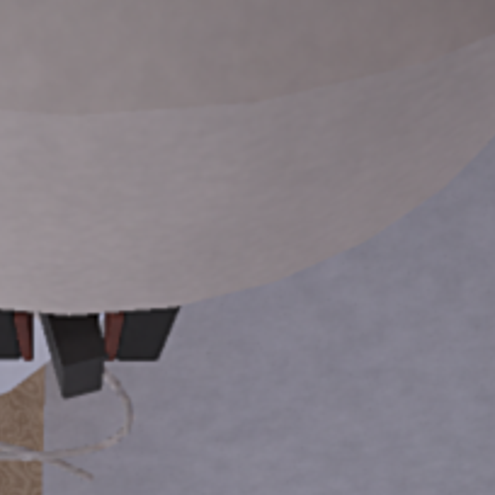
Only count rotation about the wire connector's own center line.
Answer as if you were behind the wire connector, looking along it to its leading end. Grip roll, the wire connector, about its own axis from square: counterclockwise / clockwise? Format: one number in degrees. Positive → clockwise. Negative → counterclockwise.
-15.3
